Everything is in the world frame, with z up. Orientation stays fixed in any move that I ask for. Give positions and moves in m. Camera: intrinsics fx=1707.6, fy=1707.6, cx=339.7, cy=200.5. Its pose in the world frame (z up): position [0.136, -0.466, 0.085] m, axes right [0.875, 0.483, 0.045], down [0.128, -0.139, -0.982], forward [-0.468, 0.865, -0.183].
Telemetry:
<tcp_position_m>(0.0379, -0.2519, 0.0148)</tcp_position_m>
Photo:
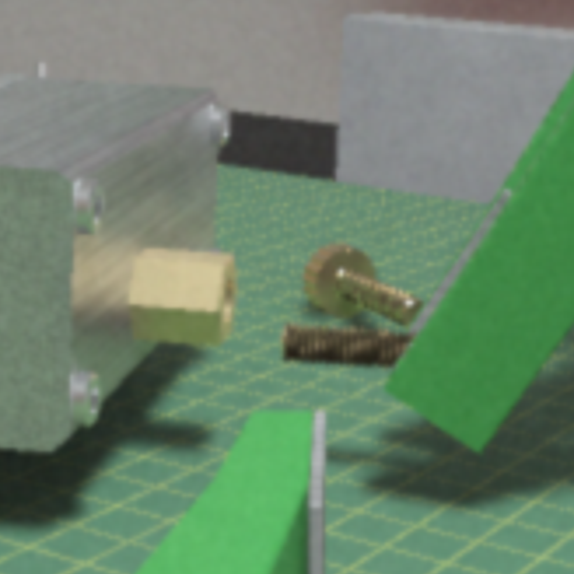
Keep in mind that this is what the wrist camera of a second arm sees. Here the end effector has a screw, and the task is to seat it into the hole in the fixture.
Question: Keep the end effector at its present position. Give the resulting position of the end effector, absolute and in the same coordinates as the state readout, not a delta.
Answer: (0.0379, -0.2519, 0.0148)
